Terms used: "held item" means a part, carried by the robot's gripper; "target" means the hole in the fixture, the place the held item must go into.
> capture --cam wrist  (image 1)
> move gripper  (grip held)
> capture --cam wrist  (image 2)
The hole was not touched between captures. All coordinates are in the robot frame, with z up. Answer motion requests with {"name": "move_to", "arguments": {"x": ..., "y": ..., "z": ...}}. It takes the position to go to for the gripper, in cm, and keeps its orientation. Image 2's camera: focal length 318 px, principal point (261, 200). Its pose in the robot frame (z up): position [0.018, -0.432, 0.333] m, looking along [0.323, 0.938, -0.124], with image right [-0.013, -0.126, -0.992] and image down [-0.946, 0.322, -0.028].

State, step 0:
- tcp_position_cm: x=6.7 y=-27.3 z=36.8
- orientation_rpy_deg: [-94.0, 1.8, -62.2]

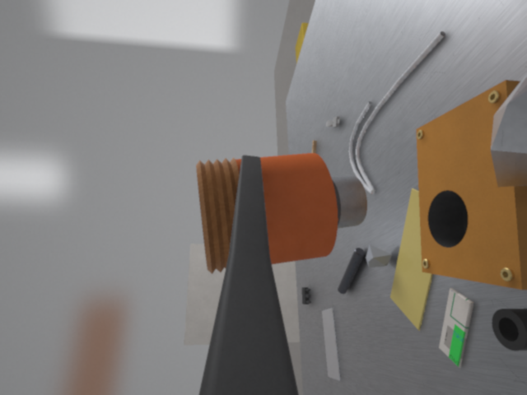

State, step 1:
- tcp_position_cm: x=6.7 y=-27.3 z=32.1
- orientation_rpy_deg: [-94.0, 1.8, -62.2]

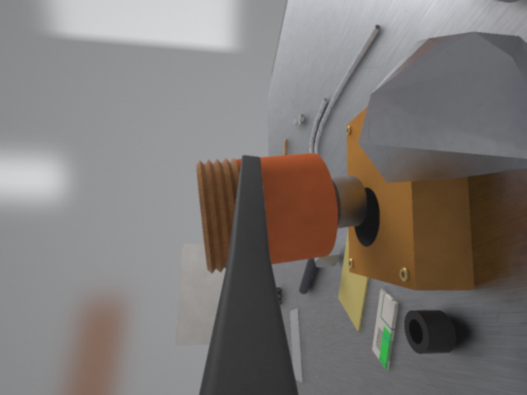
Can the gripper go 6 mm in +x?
{"name": "move_to", "arguments": {"x": 7.3, "y": -27.3, "z": 32.1}}

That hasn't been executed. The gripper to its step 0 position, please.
{"name": "move_to", "arguments": {"x": 6.7, "y": -27.3, "z": 36.8}}

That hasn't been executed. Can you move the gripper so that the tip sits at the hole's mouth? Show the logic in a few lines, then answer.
Now at x=6.7 y=-27.3 z=32.1
Move by x=-1.0 y=-0.3 z=-0.3
x: 6.7 - 1.0 = 5.7
y: -27.3 - 0.3 = -27.6
z: 32.1 - 0.3 = 31.8
Final answer: {"name": "move_to", "arguments": {"x": 5.7, "y": -27.6, "z": 31.8}}
